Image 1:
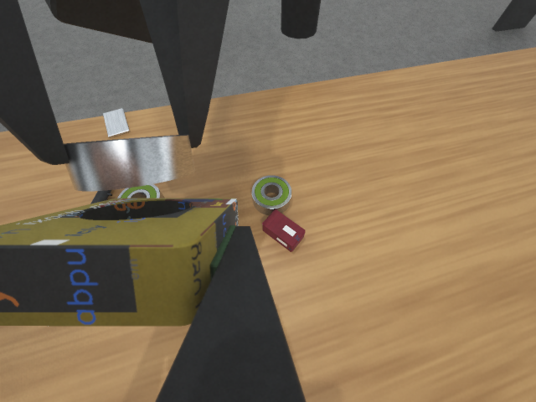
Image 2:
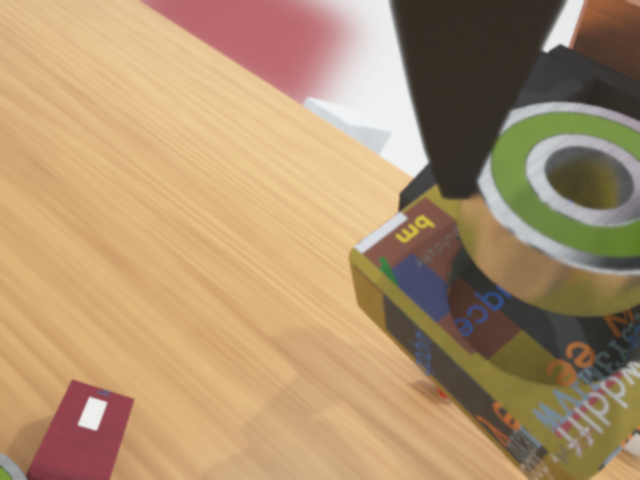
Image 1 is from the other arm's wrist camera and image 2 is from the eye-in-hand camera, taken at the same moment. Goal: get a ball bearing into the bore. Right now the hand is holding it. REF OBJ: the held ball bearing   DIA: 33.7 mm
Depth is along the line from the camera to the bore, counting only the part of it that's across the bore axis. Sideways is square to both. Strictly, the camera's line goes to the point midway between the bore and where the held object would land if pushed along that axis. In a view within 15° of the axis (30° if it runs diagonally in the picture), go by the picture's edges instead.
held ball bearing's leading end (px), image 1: x=141, y=177
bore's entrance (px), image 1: x=141, y=207
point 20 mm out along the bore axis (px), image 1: x=134, y=149
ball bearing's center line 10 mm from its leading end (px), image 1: x=132, y=145
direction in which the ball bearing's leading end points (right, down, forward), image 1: [0.08, 0.95, 0.31]
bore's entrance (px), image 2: x=545, y=291
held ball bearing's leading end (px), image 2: x=558, y=225
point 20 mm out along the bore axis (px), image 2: x=572, y=225
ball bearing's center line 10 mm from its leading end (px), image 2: x=583, y=185
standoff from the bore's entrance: 11 mm
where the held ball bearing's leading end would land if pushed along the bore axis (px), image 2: x=545, y=261
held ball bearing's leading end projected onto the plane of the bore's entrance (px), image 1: x=144, y=210
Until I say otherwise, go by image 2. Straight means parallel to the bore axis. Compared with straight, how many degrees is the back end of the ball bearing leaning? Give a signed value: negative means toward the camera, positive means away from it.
+5°
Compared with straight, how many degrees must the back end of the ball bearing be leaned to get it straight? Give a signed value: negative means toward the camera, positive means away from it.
-5°
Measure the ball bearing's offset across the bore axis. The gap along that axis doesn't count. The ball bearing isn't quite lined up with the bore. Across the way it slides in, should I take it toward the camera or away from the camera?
toward
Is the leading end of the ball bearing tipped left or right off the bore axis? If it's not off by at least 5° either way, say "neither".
left
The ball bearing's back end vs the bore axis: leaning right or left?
right
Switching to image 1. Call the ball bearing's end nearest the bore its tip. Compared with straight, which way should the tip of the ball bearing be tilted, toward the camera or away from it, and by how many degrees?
Toward the camera, 4°
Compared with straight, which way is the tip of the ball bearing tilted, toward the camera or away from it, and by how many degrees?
Away from the camera, 4°
